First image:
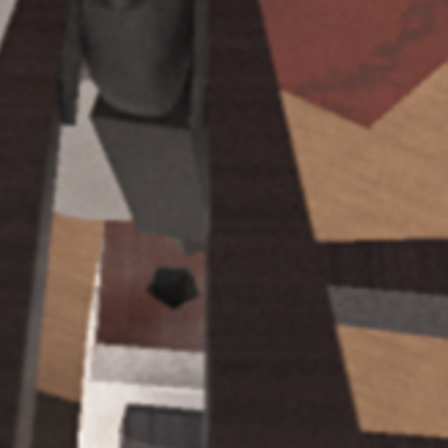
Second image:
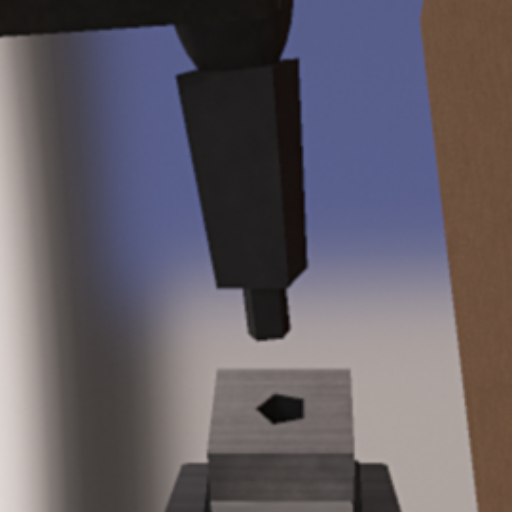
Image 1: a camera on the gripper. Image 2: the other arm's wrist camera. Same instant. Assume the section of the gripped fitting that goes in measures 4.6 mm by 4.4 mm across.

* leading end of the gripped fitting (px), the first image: (193, 237)
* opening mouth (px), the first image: (173, 286)
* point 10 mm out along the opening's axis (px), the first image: (185, 229)
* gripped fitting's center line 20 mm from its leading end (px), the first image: (163, 122)
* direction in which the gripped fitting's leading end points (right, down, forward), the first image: [0.13, 0.65, 0.75]
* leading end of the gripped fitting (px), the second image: (269, 334)
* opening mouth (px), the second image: (282, 408)
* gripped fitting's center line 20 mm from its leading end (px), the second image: (247, 137)
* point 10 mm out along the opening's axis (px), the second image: (280, 333)
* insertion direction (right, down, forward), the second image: [0.00, 0.75, 0.66]
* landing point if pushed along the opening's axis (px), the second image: (272, 413)
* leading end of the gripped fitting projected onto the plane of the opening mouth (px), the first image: (180, 295)
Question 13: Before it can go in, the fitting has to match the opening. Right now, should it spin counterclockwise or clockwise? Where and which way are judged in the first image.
counterclockwise
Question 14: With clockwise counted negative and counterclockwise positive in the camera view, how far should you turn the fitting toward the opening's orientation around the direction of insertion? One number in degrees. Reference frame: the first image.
+14.0°
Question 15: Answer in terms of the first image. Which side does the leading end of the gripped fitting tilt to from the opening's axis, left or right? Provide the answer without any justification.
right
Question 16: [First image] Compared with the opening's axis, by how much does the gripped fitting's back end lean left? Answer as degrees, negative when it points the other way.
14.0
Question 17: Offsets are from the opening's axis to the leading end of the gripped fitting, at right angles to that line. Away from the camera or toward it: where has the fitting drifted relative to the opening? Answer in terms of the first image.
Toward it
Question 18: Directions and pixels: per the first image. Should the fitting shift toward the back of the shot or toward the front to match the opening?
Toward the back
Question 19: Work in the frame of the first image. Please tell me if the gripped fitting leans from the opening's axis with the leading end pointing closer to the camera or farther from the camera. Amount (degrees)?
7.7° farther
